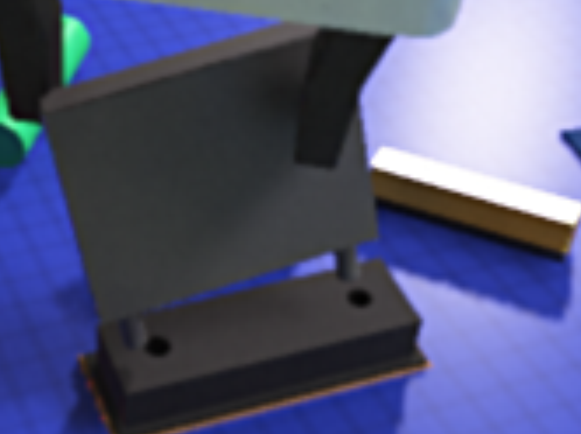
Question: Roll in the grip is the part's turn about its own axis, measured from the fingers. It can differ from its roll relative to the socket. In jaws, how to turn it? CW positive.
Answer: +25°
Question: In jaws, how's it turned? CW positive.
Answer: -25°
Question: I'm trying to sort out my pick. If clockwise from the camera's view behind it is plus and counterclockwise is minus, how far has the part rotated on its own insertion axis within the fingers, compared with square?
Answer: -25°
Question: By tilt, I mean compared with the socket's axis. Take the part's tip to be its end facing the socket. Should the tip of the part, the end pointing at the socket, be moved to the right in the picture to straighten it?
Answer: No
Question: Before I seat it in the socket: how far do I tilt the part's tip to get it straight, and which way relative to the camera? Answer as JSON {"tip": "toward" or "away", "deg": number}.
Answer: {"tip": "away", "deg": 10}
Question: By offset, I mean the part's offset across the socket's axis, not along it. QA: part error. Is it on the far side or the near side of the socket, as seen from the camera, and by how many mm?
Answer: Near side, 4 mm
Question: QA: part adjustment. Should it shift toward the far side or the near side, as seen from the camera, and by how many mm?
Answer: Far side, 4 mm
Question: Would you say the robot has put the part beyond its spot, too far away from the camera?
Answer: No
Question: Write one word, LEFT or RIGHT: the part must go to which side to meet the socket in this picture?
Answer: RIGHT
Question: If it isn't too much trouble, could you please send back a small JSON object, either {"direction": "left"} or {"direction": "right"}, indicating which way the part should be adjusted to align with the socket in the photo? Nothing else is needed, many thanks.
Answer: {"direction": "right"}
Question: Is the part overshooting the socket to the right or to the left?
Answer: left
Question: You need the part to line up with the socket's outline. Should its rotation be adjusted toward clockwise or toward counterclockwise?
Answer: It should be adjusted toward counterclockwise.
